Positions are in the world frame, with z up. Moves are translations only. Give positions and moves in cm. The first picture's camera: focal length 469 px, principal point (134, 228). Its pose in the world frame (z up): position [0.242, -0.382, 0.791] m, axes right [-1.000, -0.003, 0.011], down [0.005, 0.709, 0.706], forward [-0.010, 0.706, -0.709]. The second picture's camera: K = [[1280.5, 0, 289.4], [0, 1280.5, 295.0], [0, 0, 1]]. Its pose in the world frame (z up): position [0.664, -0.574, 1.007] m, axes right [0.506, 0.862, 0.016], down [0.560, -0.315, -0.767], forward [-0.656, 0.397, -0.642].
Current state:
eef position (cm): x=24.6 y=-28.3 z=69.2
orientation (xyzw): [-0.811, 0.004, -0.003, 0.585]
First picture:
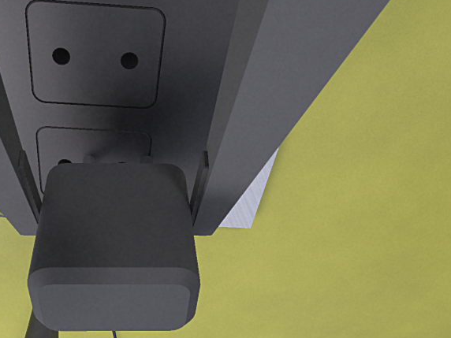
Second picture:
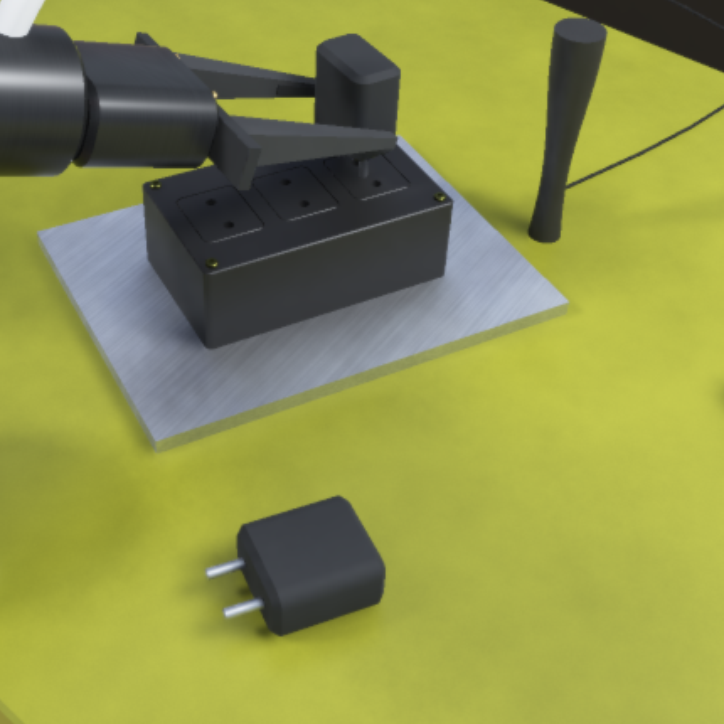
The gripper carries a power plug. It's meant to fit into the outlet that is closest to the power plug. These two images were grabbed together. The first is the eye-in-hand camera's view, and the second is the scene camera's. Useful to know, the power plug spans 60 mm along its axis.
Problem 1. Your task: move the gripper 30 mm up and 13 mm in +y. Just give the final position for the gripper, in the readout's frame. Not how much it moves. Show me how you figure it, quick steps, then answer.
Now at x=24.6 y=-28.3 z=69.2
Move by x=0.0 y=1.3 z=3.0
x: 24.6 + 0.0 = 24.6
y: -28.3 + 1.3 = -27.0
z: 69.2 + 3.0 = 72.2
Answer: x=24.6 y=-27.0 z=72.2
